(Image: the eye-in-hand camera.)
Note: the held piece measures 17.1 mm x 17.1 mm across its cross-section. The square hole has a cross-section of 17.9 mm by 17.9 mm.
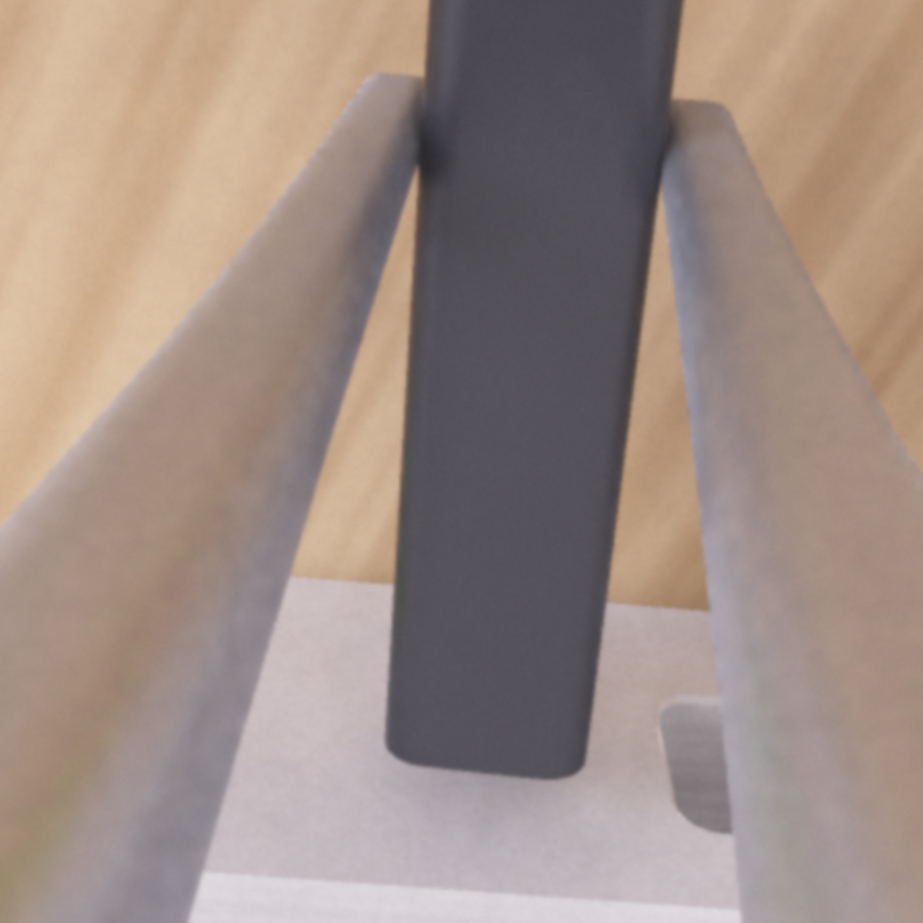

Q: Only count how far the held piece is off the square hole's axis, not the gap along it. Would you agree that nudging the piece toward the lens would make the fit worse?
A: Yes
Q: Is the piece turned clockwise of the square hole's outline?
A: Yes.
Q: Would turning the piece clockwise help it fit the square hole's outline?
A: No.
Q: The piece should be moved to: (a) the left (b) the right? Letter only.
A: b
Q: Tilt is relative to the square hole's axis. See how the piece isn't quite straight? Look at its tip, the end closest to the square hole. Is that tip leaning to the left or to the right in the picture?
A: Right
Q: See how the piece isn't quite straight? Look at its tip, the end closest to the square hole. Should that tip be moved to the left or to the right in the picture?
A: Left
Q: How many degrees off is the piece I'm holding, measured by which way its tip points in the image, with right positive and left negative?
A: 2°
